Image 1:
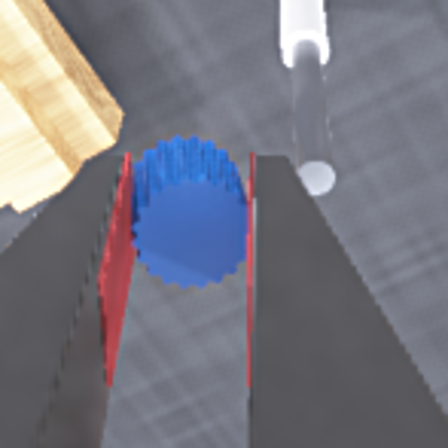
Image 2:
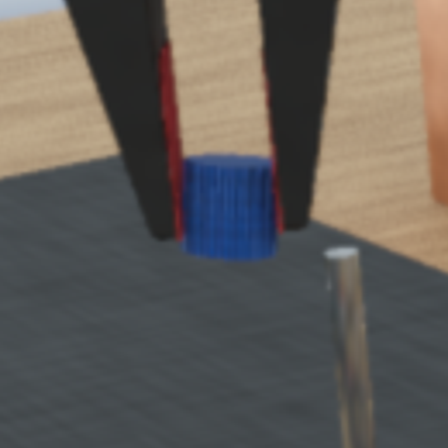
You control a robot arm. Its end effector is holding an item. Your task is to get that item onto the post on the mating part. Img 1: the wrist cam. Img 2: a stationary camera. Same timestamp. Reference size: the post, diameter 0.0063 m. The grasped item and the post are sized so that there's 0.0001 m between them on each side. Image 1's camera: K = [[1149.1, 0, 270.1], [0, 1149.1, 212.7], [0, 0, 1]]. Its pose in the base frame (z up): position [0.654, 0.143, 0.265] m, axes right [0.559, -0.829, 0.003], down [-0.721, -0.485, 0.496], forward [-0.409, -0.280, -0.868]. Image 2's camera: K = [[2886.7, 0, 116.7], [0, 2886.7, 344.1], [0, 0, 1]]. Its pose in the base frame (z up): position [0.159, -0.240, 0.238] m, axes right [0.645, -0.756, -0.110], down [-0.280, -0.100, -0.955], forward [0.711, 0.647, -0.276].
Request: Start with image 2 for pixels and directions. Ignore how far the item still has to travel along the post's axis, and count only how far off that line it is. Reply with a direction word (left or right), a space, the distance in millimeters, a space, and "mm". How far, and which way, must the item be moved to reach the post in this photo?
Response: right 21.5 mm
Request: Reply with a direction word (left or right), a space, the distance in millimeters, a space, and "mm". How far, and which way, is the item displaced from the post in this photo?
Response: left 21.5 mm
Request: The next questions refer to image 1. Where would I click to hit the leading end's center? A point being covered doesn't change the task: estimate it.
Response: (184, 187)
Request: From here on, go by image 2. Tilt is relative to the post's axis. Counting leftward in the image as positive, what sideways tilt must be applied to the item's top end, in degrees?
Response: 9°
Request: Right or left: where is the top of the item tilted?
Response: right
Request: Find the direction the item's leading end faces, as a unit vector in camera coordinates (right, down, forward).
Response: [-0.04, 0.98, 0.21]
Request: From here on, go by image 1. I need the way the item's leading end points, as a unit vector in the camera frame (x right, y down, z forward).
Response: [-0.15, -0.41, 0.90]
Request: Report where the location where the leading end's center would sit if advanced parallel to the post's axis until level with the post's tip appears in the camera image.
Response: (185, 181)
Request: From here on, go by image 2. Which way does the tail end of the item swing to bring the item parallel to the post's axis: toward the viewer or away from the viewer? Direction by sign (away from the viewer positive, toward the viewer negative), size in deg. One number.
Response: -4
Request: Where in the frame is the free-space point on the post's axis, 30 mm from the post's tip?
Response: (327, 99)
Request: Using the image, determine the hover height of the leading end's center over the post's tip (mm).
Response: 2.1
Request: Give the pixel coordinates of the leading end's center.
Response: (228, 251)
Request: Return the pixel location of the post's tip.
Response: (341, 252)
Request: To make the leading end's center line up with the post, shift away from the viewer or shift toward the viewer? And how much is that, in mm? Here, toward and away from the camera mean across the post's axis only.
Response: 1.1 mm toward
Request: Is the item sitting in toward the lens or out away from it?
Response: out
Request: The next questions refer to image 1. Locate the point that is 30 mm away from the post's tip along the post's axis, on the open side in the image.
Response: (323, 276)
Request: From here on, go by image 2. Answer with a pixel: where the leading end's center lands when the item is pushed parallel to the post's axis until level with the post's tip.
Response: (229, 262)
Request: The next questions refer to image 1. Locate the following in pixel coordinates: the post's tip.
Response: (315, 177)
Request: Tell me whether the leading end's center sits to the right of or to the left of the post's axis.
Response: left
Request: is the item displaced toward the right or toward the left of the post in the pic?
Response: toward the left
